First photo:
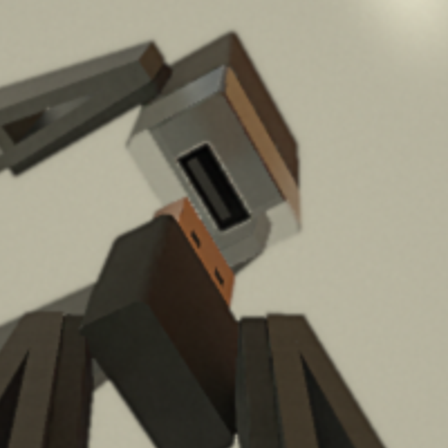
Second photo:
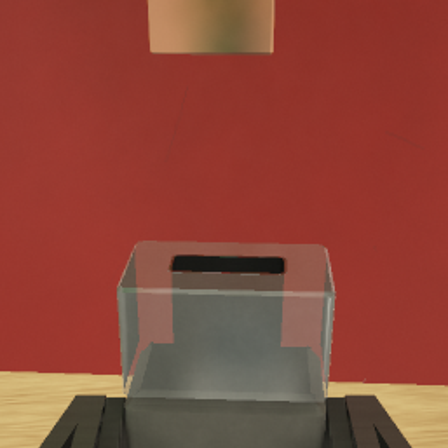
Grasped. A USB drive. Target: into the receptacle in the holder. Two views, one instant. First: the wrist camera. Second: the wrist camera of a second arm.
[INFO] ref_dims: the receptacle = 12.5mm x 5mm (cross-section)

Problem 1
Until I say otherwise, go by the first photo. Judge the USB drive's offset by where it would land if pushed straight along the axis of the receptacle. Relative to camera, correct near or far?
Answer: Far

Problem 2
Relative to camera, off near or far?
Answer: Near

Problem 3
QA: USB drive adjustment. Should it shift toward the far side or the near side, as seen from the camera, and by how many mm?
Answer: Far side, 1.3 mm

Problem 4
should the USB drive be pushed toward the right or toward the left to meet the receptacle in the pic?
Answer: toward the right

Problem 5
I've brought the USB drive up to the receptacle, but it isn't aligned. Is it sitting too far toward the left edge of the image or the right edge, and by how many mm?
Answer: The left edge, 1.1 mm

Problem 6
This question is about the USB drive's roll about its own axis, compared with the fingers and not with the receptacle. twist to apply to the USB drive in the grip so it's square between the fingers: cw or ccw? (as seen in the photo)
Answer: cw

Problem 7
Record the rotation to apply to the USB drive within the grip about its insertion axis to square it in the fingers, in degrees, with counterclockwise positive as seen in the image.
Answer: -30.9°

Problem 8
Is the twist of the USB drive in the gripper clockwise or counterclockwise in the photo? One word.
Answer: counterclockwise

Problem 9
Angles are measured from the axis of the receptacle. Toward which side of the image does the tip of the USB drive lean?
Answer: Right
